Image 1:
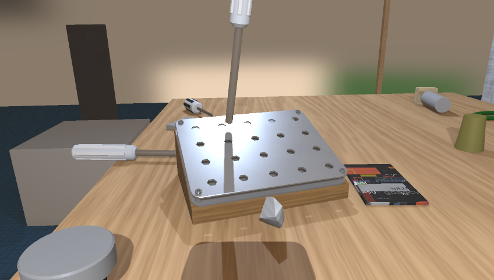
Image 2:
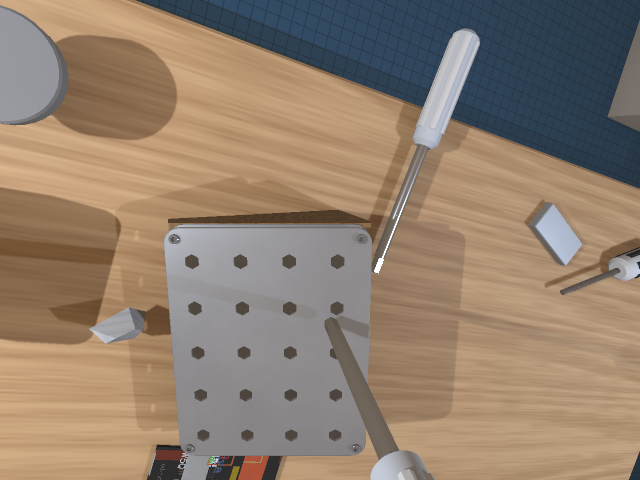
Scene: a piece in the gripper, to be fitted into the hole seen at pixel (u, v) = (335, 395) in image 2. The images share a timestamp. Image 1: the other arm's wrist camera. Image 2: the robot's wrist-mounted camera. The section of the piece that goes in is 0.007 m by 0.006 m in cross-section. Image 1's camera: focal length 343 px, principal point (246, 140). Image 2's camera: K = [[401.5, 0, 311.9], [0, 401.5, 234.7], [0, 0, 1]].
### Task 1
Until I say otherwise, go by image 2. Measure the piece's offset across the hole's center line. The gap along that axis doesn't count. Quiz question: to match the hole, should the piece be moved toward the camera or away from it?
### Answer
Away from it
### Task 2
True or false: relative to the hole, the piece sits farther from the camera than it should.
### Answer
False
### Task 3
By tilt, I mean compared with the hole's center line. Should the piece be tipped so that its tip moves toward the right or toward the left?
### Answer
Its tip should move toward the right.
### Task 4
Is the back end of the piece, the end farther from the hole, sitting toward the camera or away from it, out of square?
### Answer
Away from it
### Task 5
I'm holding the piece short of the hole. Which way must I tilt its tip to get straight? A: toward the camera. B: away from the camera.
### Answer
B
